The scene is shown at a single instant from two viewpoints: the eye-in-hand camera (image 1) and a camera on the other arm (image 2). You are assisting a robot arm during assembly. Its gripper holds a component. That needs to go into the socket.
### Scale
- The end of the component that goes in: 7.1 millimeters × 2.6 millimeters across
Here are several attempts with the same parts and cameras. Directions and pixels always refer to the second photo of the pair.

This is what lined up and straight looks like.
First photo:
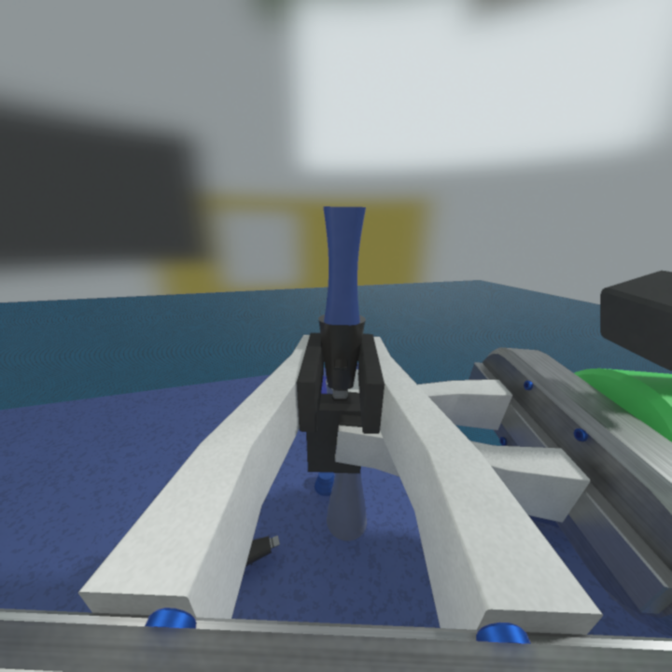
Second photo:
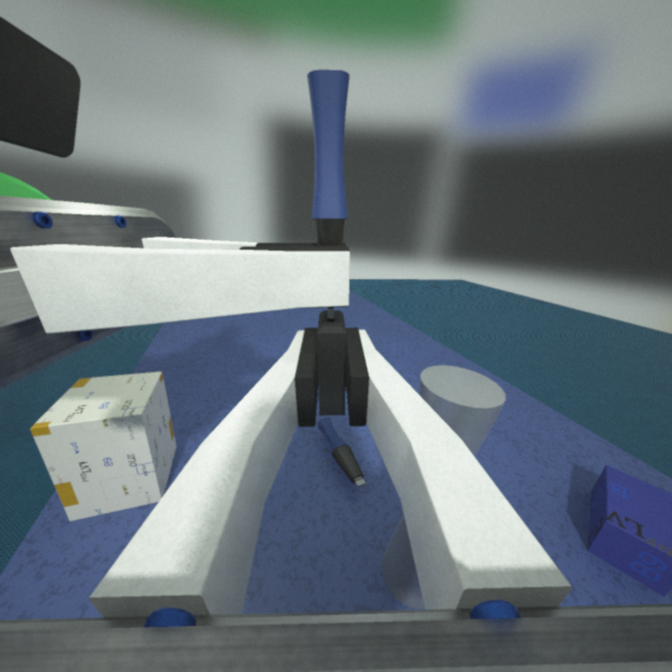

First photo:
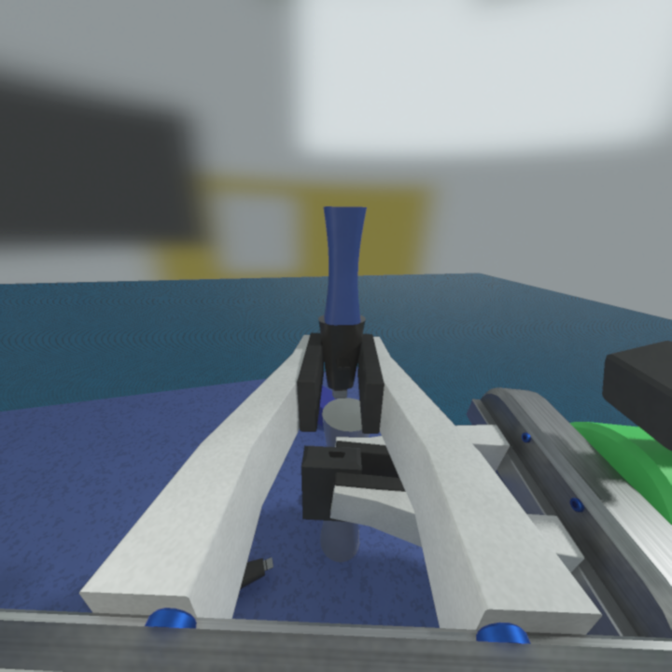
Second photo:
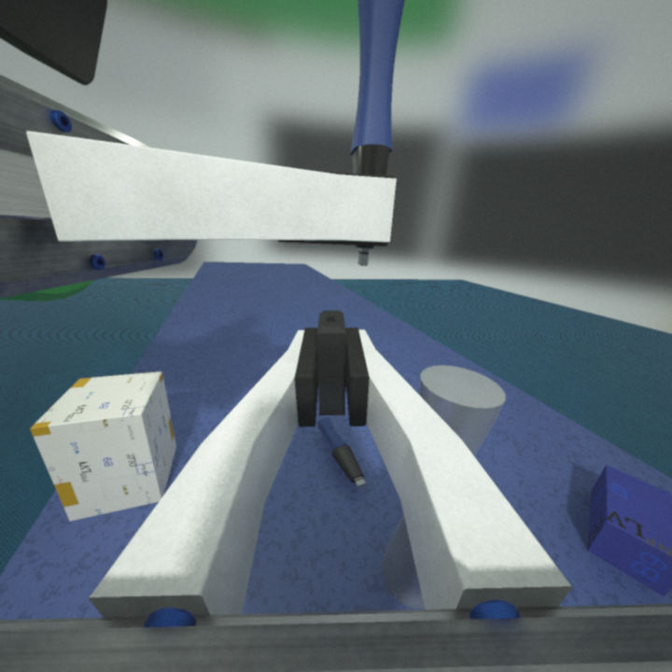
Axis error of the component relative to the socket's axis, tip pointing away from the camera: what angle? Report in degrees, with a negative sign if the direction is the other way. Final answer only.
-2

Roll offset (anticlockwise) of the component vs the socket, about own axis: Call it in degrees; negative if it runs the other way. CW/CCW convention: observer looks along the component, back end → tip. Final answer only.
7

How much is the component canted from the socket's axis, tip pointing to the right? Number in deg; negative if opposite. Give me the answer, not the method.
-2
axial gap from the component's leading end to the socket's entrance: 22.5 mm

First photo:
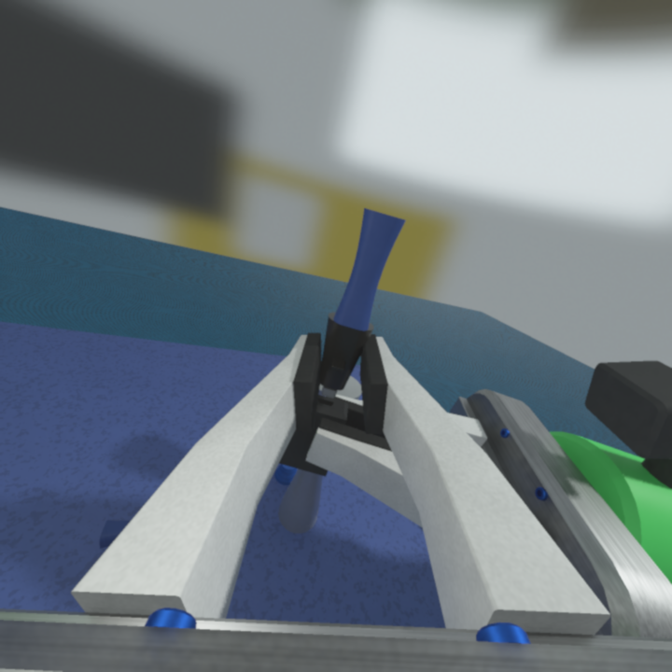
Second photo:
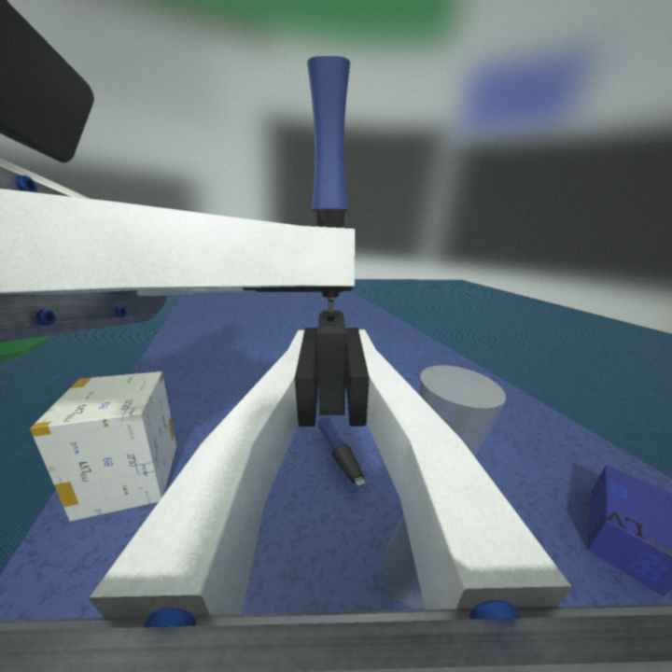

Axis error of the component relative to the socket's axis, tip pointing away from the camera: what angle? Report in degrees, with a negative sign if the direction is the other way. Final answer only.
0

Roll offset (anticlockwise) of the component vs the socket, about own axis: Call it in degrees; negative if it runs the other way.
0

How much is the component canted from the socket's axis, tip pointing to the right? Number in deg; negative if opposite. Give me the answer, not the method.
0
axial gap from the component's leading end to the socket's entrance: 4.2 mm
